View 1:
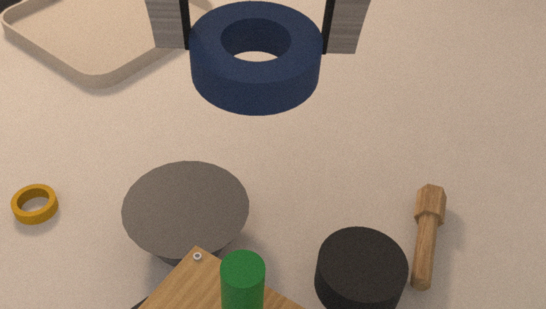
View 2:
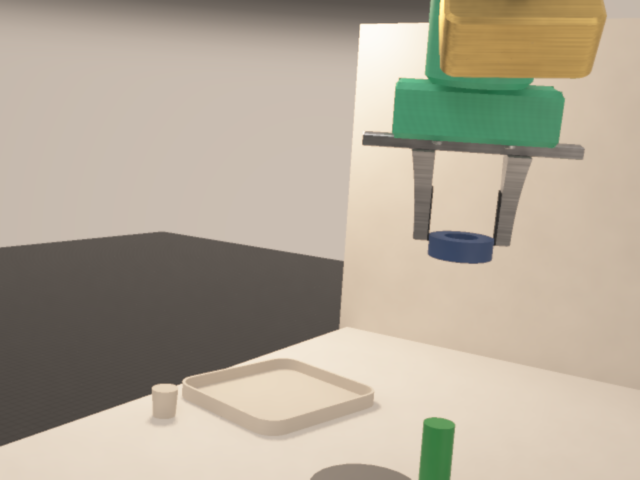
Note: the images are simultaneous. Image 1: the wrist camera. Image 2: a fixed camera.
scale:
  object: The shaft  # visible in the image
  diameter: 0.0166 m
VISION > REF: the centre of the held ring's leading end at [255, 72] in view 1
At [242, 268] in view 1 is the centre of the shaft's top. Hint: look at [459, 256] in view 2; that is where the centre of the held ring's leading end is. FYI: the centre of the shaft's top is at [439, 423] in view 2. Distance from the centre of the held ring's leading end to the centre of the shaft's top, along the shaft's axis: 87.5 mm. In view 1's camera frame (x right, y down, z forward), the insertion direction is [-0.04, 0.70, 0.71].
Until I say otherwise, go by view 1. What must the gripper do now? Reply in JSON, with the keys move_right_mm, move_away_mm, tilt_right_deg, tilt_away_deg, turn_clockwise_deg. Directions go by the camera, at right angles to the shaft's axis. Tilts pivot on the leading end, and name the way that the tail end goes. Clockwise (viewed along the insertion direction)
{"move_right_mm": -2.7, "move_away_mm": -0.5, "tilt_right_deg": 0, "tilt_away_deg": 3, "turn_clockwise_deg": 0}
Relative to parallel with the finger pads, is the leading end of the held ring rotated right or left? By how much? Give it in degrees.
0°
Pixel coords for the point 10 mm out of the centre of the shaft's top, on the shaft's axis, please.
[242, 252]
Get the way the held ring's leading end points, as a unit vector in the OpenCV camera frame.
[-0.04, 0.66, 0.75]
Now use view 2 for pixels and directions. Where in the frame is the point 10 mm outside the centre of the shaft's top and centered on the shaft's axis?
[441, 404]
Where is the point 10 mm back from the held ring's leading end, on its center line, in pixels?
[461, 237]
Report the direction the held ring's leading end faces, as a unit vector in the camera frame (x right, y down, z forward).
[-0.06, 0.98, 0.19]
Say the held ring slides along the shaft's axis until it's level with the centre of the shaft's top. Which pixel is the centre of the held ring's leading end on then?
[444, 423]
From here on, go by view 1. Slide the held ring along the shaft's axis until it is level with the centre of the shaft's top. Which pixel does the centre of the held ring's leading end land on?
[250, 267]
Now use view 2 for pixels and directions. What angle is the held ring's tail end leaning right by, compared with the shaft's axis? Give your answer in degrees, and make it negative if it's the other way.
0
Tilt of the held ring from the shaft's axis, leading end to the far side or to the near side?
Far side
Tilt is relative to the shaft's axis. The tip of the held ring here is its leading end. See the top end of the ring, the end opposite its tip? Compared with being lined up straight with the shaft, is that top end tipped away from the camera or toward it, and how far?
Toward the camera, 3 degrees.
